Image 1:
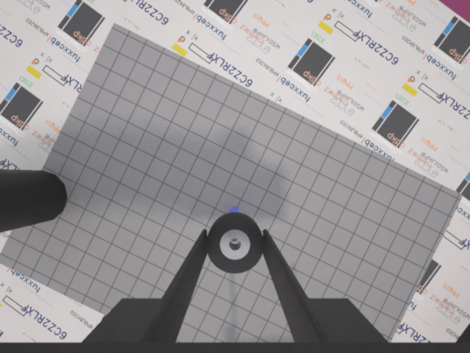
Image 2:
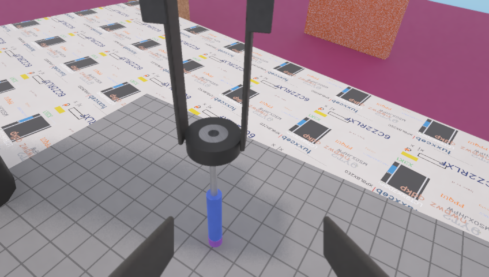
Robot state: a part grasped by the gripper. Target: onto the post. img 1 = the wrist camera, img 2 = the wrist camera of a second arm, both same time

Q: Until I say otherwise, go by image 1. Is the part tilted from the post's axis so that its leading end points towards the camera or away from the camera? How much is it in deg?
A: 0.0°
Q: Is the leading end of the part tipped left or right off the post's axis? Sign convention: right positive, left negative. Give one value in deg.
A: 0.0
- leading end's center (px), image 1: (234, 238)
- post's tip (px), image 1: (233, 237)
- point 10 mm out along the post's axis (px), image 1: (233, 241)
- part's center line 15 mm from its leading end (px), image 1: (234, 244)
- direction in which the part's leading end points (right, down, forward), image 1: [0.00, 0.00, 1.00]
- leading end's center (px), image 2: (213, 148)
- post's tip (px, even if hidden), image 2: (212, 150)
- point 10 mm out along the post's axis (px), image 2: (212, 140)
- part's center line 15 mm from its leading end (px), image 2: (213, 133)
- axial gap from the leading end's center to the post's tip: 2 mm
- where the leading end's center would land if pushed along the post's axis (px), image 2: (214, 150)
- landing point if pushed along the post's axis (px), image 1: (234, 237)
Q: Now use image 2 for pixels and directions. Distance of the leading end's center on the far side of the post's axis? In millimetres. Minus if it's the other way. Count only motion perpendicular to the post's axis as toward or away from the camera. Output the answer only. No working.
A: 0
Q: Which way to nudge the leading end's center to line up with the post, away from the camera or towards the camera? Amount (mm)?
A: 0 mm
